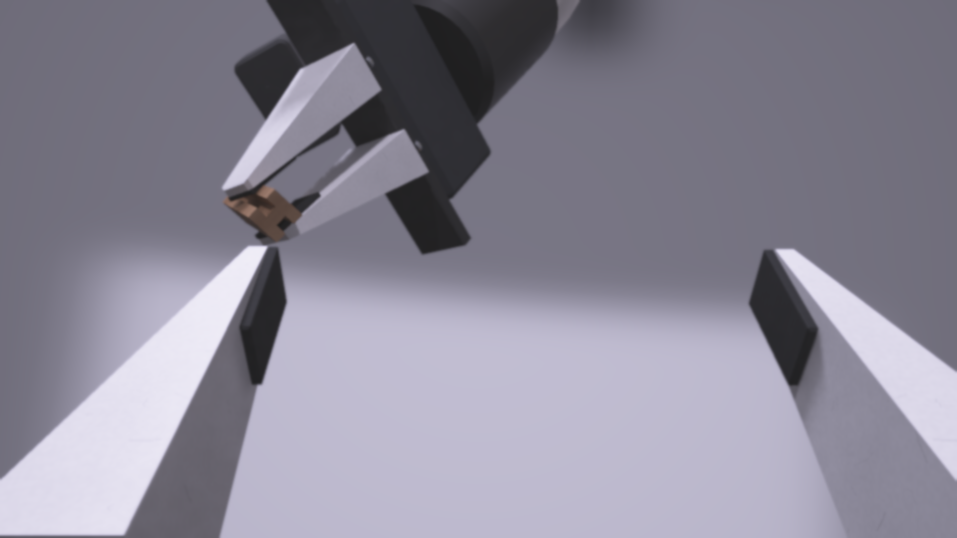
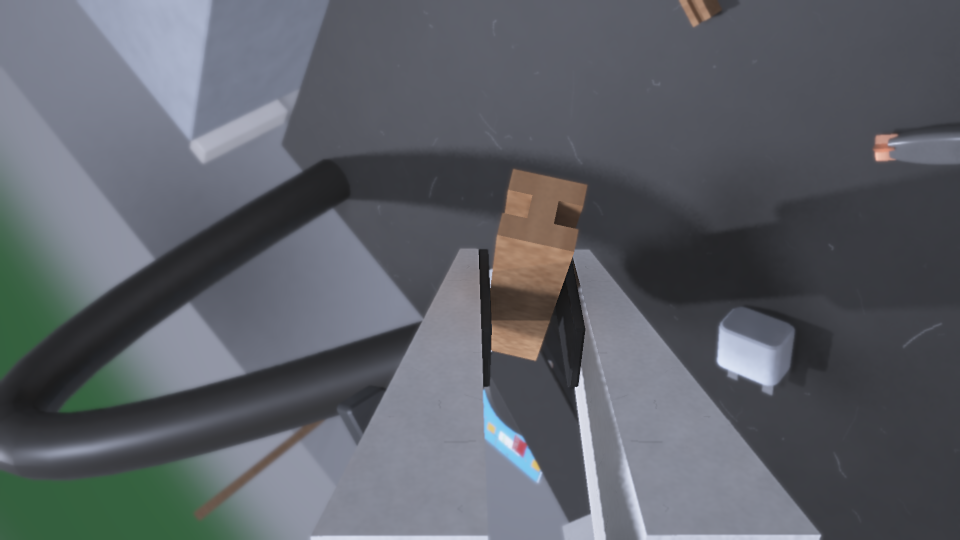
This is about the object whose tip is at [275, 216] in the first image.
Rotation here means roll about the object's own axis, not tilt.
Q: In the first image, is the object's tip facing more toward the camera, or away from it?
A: Toward

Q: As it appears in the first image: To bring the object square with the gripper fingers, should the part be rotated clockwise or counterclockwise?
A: Clockwise
